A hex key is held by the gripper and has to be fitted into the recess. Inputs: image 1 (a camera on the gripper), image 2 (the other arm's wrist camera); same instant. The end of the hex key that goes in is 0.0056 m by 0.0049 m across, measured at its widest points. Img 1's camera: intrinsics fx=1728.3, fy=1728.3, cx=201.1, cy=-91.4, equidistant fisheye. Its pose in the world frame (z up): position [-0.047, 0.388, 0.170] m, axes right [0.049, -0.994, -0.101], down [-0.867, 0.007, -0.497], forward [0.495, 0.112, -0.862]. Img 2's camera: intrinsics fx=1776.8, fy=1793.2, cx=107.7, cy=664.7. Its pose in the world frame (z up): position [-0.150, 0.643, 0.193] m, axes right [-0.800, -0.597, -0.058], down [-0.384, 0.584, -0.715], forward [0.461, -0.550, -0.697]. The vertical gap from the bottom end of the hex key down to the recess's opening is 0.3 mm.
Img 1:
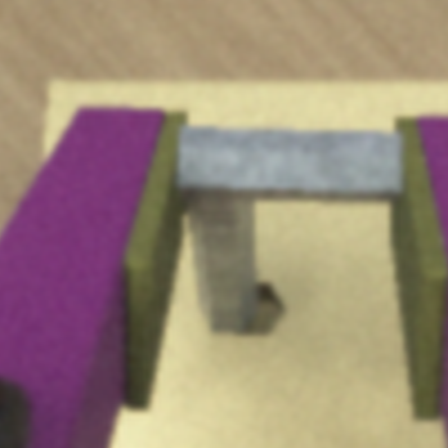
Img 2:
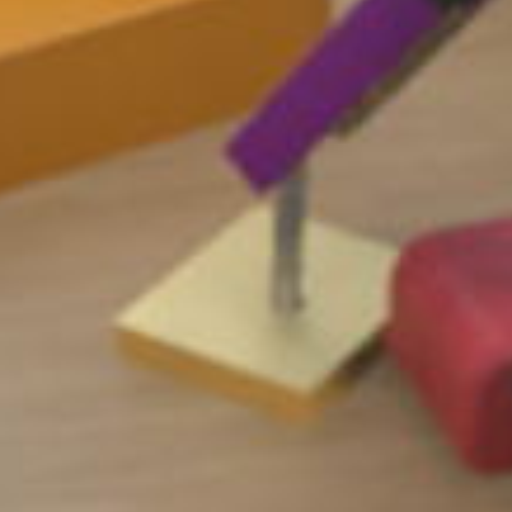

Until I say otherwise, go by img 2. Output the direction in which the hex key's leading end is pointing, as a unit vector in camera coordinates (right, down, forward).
[0.02, 0.75, 0.66]

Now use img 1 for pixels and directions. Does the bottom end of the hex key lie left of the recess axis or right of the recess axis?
Left

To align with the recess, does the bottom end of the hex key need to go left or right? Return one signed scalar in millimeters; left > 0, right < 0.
-2

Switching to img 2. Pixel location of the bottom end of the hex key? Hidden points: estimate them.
[284, 307]

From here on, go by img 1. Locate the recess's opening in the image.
[254, 309]

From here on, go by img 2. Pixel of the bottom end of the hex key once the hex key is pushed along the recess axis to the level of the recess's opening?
[284, 309]

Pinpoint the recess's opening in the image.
[290, 302]

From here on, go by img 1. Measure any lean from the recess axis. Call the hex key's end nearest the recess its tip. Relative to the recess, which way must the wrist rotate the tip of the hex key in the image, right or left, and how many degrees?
Right, 4 degrees

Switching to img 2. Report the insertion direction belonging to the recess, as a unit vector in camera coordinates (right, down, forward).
[0.06, 0.72, 0.70]

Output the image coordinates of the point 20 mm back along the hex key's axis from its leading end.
[289, 207]

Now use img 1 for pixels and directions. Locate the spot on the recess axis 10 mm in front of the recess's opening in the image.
[246, 278]

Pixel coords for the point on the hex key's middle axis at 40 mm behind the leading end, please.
[217, 161]

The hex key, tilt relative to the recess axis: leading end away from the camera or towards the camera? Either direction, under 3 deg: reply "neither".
neither

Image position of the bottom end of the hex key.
[228, 311]

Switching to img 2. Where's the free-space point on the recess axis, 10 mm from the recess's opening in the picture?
[291, 255]

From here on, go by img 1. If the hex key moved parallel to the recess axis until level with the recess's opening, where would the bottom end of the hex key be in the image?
[228, 312]

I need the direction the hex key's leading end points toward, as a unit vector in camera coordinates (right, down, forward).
[0.04, 0.50, 0.87]

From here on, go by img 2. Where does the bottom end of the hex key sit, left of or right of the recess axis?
Left
